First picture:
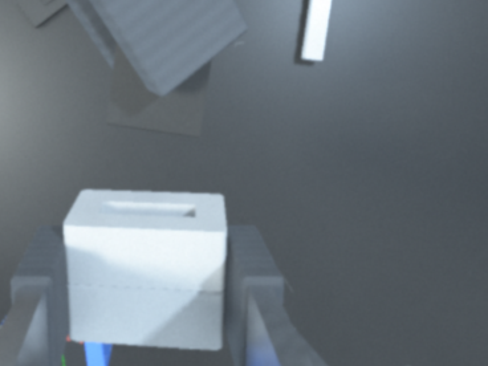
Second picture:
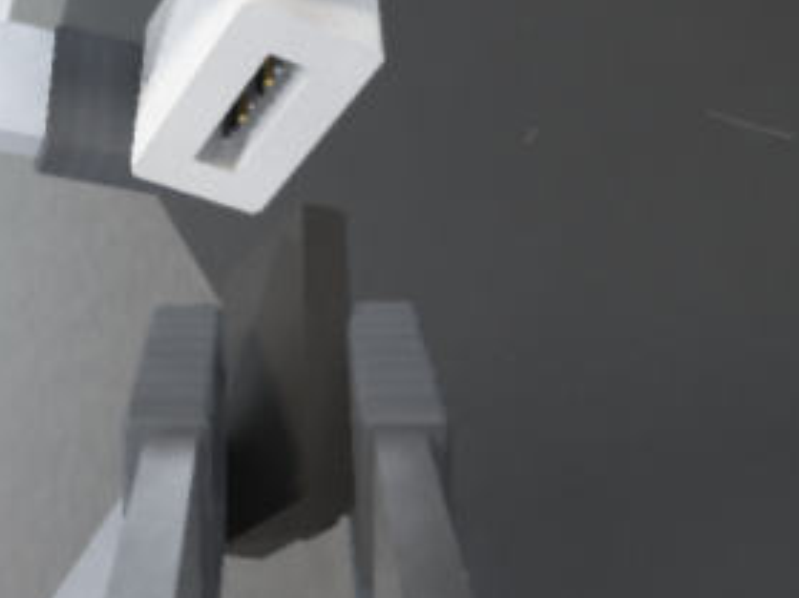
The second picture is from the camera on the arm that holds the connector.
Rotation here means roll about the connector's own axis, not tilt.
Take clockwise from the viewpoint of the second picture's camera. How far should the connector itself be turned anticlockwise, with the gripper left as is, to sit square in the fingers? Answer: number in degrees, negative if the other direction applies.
27

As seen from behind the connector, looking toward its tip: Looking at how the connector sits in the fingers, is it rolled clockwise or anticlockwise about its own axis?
clockwise

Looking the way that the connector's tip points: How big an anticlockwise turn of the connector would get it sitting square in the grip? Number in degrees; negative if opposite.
27
